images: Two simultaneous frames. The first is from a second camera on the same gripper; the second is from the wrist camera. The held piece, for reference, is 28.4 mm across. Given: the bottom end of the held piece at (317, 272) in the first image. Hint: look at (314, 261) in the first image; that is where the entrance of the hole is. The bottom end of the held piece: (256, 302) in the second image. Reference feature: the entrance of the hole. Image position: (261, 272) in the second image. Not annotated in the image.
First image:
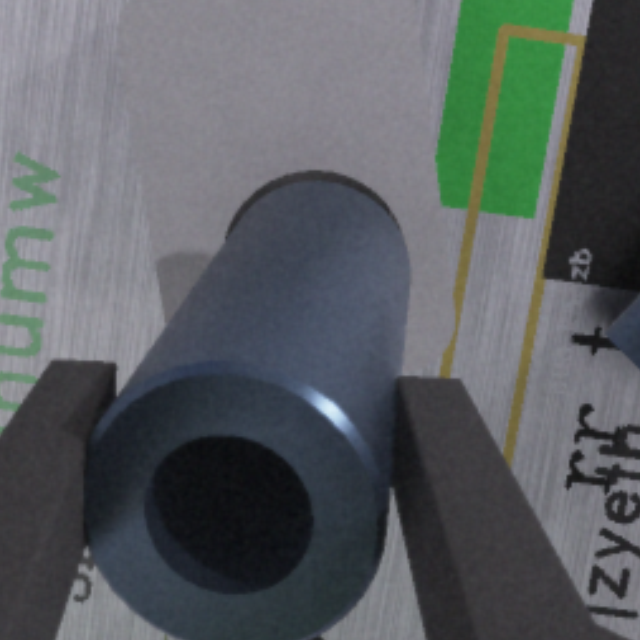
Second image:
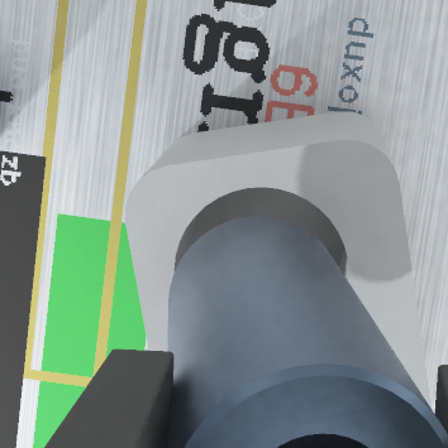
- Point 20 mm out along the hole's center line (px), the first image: (318, 297)
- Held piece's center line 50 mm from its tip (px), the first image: (267, 407)
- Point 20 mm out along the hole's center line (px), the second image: (253, 308)
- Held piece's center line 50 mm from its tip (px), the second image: (291, 417)
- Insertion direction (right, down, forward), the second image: [0.00, -0.16, 0.99]
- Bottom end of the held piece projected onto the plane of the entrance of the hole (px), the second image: (261, 281)
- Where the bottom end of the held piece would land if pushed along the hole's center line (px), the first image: (314, 252)
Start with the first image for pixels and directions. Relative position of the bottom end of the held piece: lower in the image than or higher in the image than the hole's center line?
Higher
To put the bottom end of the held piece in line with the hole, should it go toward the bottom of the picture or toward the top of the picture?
Down
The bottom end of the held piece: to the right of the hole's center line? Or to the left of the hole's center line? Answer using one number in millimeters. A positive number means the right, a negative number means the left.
0.1
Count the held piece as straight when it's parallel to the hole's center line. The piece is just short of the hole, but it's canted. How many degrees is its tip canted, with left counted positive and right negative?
-8°
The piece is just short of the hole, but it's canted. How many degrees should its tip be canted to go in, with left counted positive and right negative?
+8°
